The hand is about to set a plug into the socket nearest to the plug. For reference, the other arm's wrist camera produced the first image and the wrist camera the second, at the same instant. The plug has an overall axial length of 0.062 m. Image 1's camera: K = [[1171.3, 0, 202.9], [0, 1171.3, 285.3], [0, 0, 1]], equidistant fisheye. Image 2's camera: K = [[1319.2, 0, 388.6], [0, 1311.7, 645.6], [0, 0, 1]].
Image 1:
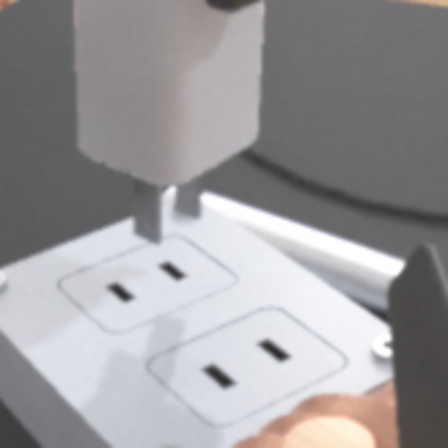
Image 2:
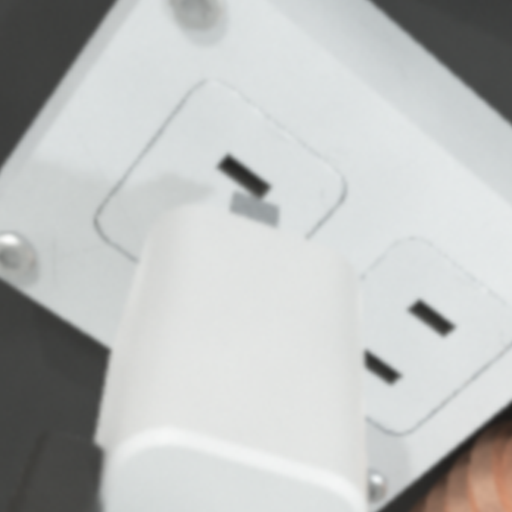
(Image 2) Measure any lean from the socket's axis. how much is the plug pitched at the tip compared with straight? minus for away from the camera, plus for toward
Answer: -2°

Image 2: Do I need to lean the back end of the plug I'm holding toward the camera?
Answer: No.

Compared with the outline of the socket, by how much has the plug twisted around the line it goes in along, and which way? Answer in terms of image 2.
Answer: Anticlockwise, 18°.

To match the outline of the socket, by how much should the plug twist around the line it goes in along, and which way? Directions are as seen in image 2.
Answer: Clockwise, 18°.

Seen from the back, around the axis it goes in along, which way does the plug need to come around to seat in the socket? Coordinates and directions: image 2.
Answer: Clockwise

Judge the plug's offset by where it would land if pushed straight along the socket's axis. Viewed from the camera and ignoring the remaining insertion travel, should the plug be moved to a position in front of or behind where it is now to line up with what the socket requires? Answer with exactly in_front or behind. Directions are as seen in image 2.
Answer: behind

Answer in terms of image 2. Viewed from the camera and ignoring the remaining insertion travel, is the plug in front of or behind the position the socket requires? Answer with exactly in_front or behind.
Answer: in_front

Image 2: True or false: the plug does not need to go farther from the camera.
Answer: False

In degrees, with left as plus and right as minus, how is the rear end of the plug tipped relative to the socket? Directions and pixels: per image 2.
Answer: -4°

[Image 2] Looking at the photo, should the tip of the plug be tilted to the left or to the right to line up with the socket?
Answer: To the right.

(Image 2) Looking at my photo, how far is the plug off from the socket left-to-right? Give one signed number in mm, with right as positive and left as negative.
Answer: +4.0 mm
